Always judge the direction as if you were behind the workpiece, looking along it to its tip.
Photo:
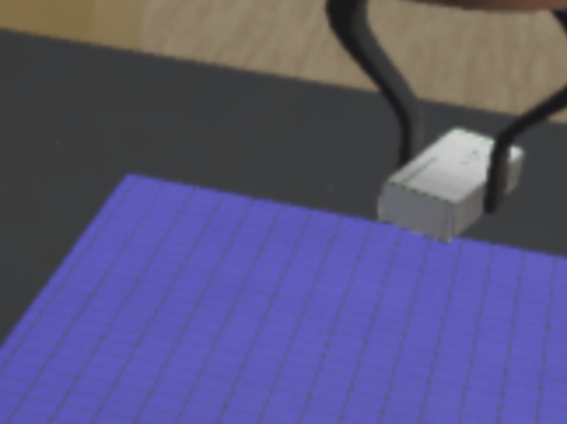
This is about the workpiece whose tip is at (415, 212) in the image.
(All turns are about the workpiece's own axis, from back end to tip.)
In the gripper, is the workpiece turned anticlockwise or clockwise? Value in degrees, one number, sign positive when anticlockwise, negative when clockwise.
4
